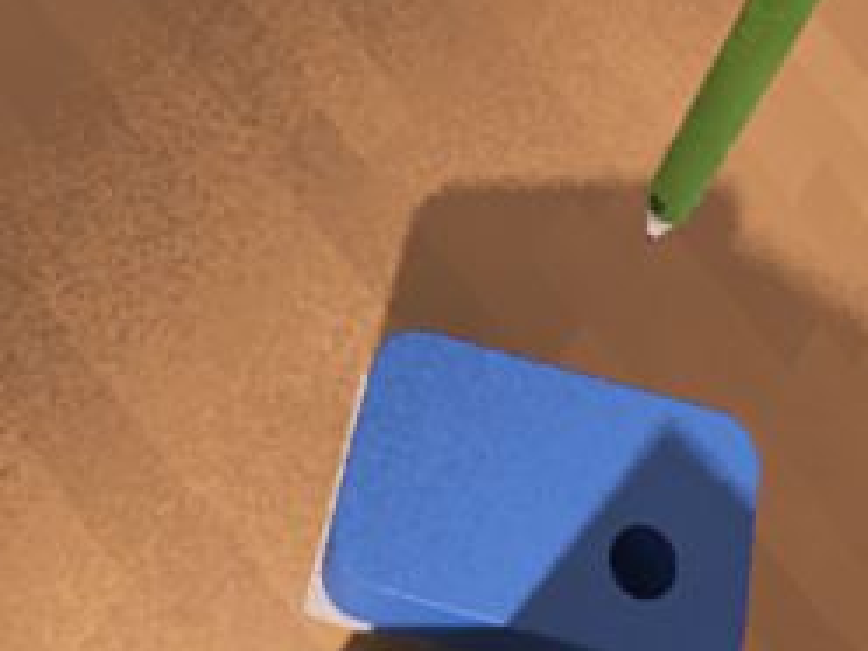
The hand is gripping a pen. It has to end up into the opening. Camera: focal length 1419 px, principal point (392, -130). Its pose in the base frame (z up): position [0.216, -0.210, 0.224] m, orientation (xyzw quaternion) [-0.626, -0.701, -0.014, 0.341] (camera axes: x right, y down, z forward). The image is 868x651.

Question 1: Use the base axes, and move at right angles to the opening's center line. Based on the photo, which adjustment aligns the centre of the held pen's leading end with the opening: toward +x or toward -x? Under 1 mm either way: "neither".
+x
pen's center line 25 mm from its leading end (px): (691, 162)

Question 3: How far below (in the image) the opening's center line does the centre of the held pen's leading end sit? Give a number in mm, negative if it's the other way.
-39.5

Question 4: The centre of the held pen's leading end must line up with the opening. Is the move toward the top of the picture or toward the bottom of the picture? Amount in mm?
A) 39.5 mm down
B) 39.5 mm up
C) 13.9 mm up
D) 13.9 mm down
A

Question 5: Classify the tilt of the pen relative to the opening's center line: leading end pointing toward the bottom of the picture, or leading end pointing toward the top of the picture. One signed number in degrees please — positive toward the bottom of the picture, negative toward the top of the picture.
3

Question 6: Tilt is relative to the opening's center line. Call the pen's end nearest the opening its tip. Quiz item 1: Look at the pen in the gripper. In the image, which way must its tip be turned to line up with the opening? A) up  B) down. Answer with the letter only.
A

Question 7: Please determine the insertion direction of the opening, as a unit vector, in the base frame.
[0.12, 0.41, -0.90]
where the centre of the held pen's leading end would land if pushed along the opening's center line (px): (610, 296)

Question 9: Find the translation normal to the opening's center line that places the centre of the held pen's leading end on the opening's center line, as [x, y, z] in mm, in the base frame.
[39.2, -1.7, 4.6]
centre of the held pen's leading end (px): (649, 237)

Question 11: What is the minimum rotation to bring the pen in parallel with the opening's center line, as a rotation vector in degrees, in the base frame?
[0, 3, 1]
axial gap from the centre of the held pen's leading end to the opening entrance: 26.9 mm
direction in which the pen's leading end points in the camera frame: [-0.08, 0.61, 0.79]

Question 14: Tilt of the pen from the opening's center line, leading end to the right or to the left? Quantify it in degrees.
0°
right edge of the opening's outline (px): (677, 562)
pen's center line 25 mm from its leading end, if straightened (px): (693, 171)
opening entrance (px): (643, 561)

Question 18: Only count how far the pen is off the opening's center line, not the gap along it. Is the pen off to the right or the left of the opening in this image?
The left
